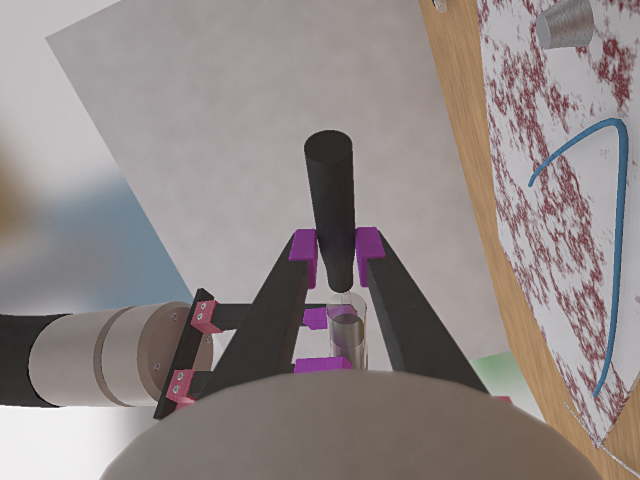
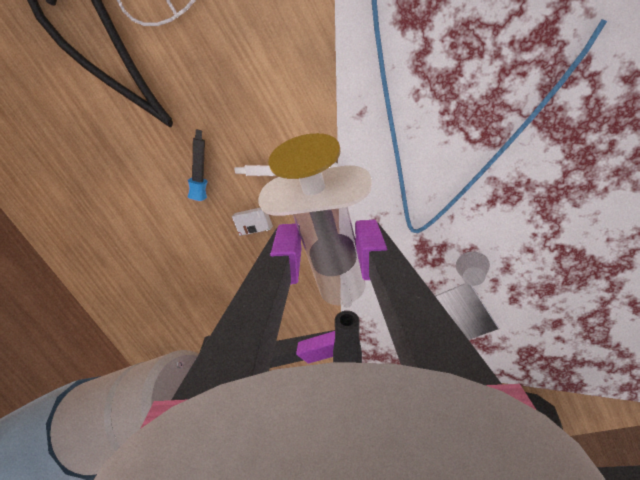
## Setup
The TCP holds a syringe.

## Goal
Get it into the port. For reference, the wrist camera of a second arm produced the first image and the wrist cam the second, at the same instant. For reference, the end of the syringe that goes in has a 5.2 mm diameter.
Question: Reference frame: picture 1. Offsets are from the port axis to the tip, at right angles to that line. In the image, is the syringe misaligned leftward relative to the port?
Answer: No

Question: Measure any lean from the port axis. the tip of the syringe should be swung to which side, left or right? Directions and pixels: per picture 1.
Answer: left

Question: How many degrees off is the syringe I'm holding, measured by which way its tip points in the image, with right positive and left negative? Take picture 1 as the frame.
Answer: 2°

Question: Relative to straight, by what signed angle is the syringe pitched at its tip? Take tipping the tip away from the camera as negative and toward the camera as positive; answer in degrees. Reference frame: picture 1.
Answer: -10°
